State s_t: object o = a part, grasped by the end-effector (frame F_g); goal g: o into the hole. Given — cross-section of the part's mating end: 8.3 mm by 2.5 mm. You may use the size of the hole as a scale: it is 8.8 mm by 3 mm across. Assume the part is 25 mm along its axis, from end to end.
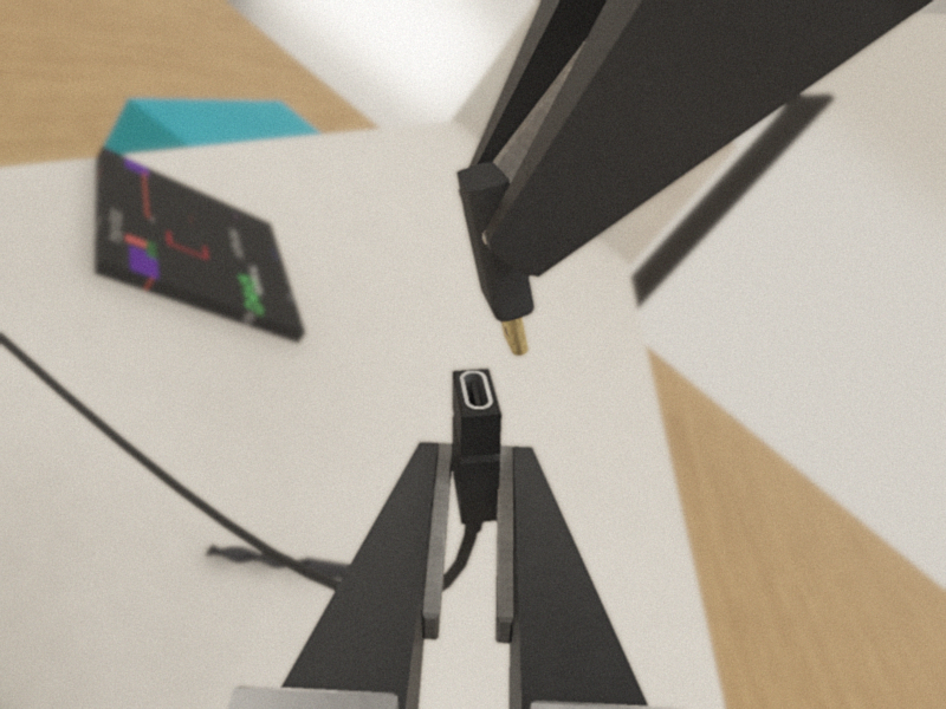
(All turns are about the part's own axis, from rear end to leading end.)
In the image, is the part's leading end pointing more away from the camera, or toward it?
Away
